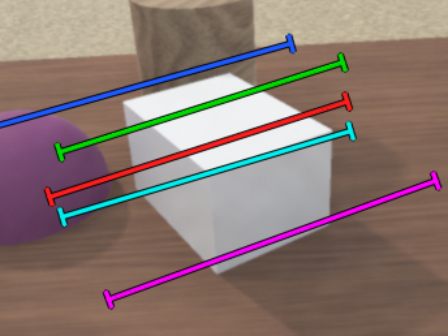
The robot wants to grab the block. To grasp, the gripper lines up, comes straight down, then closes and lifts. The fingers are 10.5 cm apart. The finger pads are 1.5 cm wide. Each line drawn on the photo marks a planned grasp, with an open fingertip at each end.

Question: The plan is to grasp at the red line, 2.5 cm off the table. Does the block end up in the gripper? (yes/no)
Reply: yes
